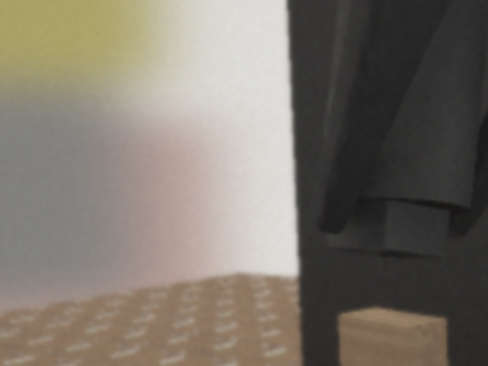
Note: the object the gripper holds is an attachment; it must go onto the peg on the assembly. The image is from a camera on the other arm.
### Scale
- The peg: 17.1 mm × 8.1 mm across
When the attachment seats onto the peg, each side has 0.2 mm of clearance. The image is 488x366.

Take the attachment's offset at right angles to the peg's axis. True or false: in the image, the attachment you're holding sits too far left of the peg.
True
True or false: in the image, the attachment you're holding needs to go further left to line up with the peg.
False
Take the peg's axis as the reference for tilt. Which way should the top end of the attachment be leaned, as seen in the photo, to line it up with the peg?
Left
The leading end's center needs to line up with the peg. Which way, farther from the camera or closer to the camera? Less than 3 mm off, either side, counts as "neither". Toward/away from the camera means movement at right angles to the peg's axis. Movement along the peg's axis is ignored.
closer
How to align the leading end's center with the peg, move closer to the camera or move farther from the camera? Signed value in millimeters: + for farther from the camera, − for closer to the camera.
-12
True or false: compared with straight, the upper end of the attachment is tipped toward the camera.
False
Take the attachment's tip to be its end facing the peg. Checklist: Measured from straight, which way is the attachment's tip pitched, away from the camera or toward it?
The tip is pitched 9° toward the camera.
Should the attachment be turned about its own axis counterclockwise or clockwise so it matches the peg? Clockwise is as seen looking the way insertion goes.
counterclockwise
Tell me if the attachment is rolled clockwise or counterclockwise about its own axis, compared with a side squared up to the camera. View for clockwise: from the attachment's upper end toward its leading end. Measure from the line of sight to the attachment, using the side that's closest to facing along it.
counterclockwise
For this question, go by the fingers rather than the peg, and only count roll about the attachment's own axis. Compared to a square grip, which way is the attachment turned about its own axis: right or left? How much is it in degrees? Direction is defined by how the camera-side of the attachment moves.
0°
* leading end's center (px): [383, 254]
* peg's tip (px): [391, 316]
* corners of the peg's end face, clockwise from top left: [338, 314], [375, 308], [446, 319], [409, 327]
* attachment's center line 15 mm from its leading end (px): [393, 170]
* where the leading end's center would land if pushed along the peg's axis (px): [385, 304]
